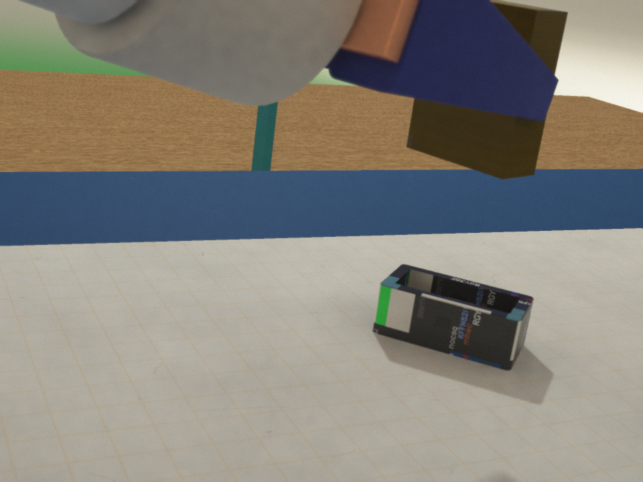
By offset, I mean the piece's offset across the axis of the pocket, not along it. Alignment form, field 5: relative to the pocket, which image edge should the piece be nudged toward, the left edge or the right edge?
Right edge
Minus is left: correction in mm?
5.1 mm
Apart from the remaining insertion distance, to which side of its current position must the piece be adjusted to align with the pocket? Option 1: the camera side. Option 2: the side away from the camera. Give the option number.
2
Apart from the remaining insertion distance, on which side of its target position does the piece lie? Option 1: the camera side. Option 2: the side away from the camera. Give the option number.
1
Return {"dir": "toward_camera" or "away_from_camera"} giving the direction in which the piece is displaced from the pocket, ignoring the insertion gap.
{"dir": "toward_camera"}
